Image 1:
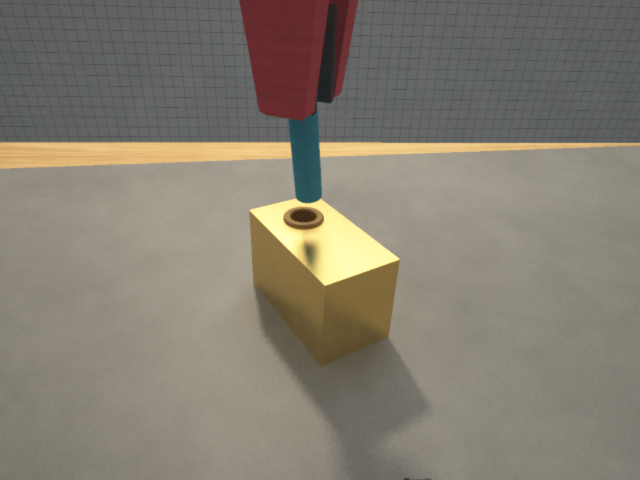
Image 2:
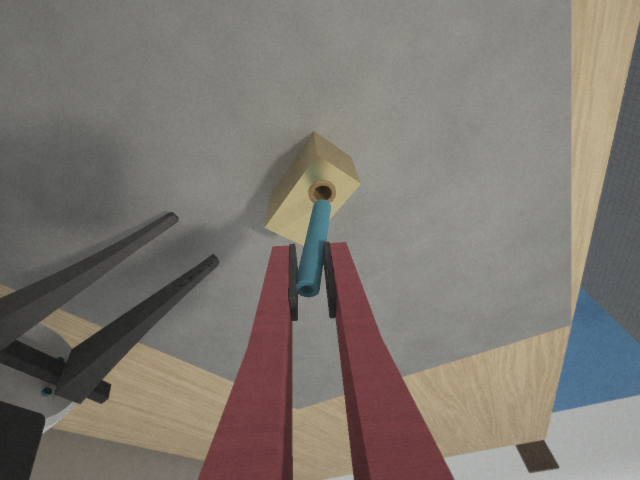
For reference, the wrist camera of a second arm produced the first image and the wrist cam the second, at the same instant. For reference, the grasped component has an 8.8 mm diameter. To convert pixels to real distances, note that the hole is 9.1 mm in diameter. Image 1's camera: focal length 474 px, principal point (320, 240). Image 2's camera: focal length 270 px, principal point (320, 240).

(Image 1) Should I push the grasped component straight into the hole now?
Not yet. Swing the grasped component's back end 5 deg to the right and 9 deg away from the viewer, pivoting on its tip. Shift the grasped component 2 mm to the left and 2 mm away from the viewer. Then guide it straight in.
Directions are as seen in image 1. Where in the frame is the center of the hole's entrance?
(303, 215)
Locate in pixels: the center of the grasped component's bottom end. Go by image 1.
(308, 195)
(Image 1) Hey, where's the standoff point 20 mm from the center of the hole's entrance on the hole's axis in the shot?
(304, 161)
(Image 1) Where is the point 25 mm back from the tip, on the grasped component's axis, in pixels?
(303, 127)
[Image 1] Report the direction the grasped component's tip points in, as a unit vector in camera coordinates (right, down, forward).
[0.05, 0.75, 0.65]
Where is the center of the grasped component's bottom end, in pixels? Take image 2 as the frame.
(322, 207)
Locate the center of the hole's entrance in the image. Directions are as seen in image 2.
(322, 194)
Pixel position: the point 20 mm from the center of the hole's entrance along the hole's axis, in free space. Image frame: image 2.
(325, 217)
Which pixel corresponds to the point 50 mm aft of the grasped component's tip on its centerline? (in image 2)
(307, 286)
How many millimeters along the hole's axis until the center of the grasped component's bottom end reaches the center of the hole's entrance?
8 mm
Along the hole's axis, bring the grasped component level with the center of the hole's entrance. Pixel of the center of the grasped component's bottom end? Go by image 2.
(320, 197)
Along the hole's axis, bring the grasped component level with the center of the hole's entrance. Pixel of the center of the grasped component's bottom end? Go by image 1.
(308, 217)
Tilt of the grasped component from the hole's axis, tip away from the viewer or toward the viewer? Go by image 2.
away
